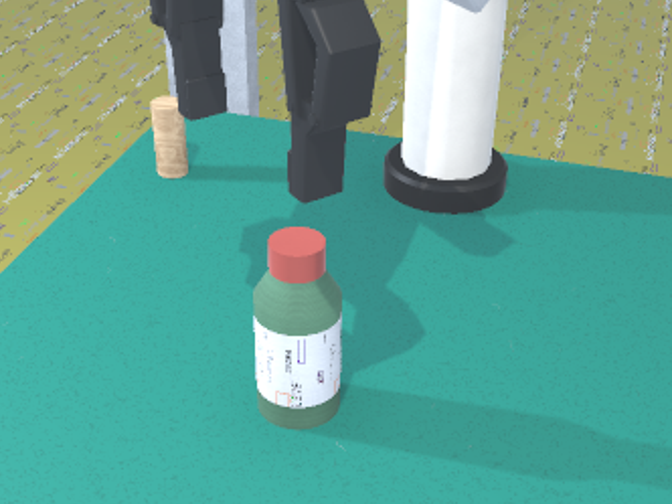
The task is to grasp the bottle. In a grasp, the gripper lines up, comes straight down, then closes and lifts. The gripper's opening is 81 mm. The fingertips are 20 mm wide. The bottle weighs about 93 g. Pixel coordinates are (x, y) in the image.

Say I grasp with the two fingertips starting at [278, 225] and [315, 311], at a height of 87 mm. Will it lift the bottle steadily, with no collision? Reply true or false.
true
